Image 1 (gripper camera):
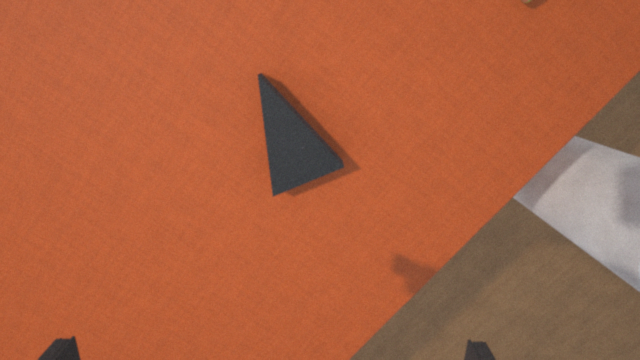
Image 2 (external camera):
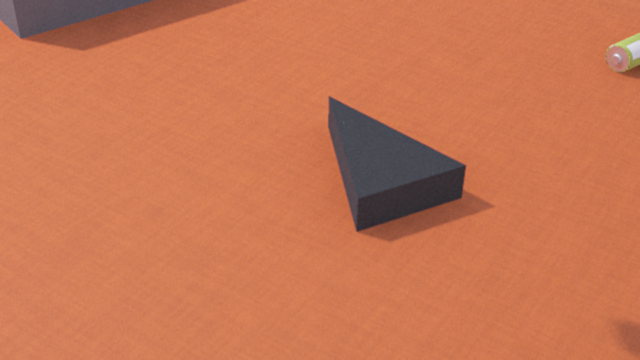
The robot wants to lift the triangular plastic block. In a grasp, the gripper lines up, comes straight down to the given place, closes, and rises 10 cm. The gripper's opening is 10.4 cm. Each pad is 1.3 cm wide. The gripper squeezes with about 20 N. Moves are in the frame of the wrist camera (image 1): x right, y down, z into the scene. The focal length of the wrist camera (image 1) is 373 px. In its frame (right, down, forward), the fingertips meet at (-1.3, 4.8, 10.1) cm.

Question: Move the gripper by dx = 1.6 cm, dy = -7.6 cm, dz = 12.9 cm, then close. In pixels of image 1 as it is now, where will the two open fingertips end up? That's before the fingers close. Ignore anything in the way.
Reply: (241, 133) and (410, 136)

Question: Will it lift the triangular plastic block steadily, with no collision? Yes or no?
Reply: Yes
